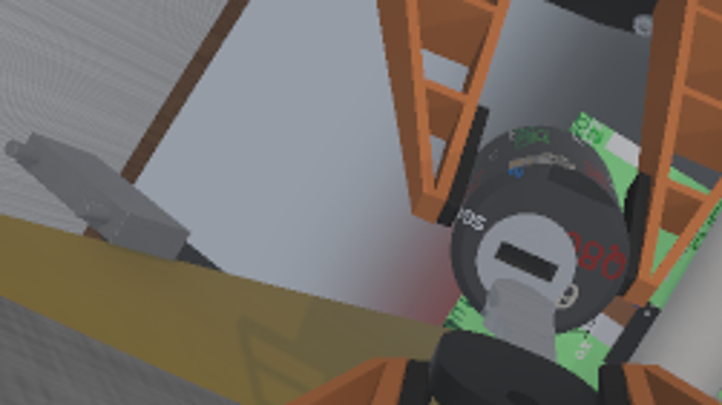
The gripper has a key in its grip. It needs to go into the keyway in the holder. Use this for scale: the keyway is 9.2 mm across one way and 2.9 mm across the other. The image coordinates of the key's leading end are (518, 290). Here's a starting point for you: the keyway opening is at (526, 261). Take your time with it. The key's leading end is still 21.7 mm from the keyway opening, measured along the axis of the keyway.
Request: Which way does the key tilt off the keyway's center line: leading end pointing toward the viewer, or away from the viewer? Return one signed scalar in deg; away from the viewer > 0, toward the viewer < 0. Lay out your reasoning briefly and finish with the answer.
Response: Leading end at (518, 290)
30 mm back along its center line: (517, 374)
If it were straight, that would be at (517, 374)
The difference has a component of 0.0 px toward the viewer
At about 8.59 px/mm, that's 0.0 / 8.59 = 0.0 mm
Its back end leans asin(0.0 / 30) = 0° that way
Answer: 0
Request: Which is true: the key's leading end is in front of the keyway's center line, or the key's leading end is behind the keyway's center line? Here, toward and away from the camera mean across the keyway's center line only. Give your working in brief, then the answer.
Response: Leading end at (518, 290), keyway at (526, 261)
Gap along the axis ≈ 21.7 mm
Pushed straight in, it lands at (519, 245)
Its miss has a component of 16.8 px toward the viewer
Scale that way ≈ 6.6 px/mm
Offset = 16.8 / 6.6 = 2.5 mm
Answer: In front
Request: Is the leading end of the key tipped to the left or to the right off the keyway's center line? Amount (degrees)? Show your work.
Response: Leading end at (518, 290)
30 mm back along its center line: (517, 374)
If it were straight, that would be at (517, 374)
The difference has a component of 0.0 px to the left
At about 9.25 px/mm, that's 0.0 / 9.25 = 0.0 mm
Its back end leans asin(0.0 / 30) = 0° that way
Answer: 0 degrees
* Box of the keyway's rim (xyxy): [493, 240, 559, 283]
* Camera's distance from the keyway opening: 19.4 cm
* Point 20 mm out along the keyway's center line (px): (526, 305)
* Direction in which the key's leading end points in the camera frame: [0.12, -0.19, 0.97]
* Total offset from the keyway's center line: 2.8 mm
